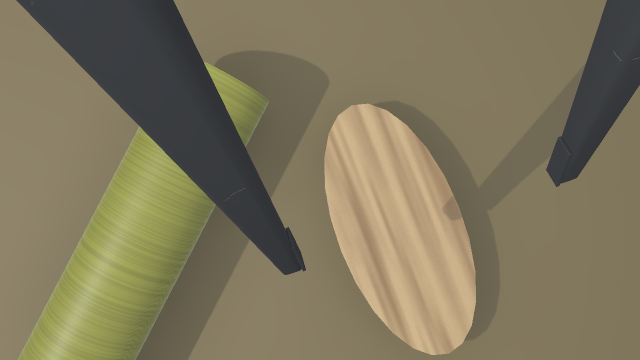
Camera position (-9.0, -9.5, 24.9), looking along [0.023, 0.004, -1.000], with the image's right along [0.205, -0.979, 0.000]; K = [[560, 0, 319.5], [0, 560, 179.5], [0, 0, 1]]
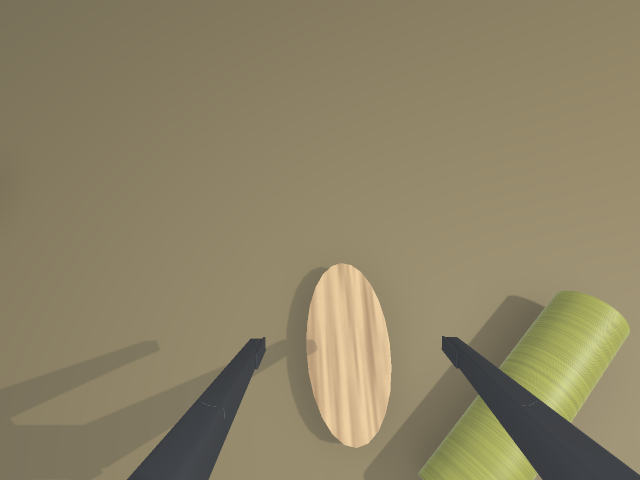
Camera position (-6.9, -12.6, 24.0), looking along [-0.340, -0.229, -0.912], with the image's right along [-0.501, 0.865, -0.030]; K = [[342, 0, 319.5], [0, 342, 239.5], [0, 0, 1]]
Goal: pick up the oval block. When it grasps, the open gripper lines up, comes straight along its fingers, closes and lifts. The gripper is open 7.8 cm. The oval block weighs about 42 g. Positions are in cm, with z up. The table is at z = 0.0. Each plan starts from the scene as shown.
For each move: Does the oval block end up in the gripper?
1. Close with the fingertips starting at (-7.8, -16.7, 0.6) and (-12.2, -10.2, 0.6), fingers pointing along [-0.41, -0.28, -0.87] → Yes
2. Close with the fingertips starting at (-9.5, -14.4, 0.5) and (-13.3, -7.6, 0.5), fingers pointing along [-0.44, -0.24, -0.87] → No
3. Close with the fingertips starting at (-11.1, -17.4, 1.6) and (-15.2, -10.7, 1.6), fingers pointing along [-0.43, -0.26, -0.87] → No
